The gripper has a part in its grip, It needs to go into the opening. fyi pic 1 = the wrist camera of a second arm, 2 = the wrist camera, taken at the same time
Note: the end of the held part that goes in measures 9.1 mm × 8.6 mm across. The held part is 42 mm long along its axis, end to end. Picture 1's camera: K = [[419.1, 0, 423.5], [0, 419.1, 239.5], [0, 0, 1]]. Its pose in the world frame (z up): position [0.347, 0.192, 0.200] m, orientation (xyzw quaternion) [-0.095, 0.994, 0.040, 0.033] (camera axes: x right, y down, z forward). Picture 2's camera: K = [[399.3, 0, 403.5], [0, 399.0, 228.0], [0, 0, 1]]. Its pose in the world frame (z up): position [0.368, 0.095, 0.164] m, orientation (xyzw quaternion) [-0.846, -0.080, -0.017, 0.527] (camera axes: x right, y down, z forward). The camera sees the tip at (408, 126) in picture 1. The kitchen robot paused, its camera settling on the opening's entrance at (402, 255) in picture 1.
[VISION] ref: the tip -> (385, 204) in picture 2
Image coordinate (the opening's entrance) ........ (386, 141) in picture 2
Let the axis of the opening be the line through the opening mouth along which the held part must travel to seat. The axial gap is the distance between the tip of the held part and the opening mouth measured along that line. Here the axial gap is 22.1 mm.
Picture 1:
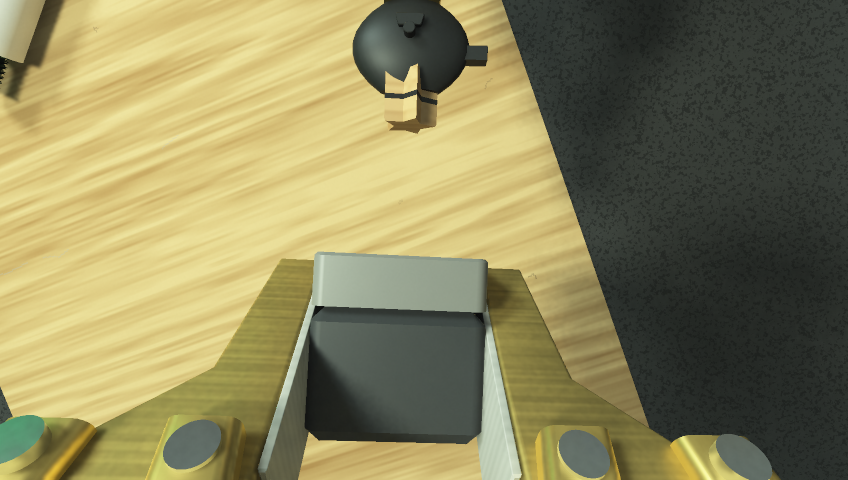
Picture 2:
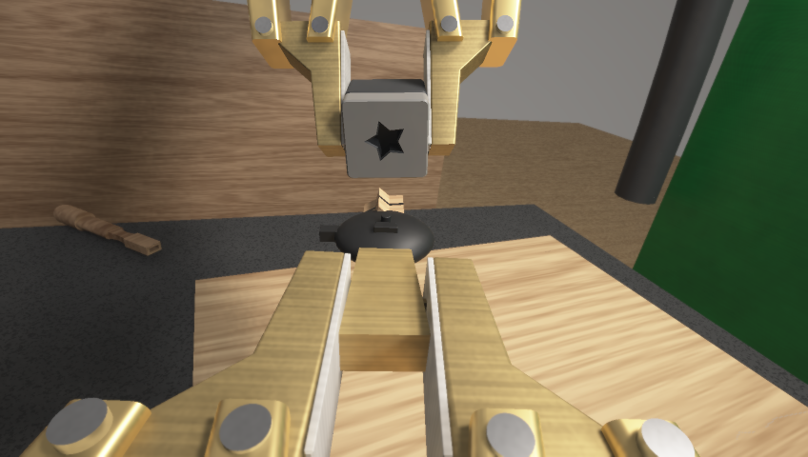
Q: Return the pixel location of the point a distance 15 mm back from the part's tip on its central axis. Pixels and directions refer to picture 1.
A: (411, 40)
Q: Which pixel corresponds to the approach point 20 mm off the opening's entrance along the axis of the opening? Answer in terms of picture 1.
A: (408, 126)
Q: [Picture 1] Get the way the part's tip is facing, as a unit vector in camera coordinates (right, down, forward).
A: [-0.03, 1.00, -0.04]
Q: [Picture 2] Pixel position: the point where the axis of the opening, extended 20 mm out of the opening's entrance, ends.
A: (384, 174)
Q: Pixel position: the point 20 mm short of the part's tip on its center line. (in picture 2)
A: (384, 257)
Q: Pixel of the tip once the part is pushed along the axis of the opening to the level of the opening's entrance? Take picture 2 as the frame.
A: (387, 164)
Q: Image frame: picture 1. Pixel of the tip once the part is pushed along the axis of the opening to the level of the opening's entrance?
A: (402, 255)
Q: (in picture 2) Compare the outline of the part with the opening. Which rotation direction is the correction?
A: Counterclockwise
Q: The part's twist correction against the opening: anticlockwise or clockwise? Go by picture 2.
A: The twist correction is anticlockwise.
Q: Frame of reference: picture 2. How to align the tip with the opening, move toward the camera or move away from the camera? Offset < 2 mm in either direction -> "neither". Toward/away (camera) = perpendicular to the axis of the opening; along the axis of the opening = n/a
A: toward
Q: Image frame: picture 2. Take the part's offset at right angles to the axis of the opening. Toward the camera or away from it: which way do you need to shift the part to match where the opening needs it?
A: Toward
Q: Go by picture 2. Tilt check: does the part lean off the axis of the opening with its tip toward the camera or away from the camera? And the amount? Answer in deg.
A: 0.0 degrees
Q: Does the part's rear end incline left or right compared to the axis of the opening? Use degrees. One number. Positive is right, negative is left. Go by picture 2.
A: 1.1
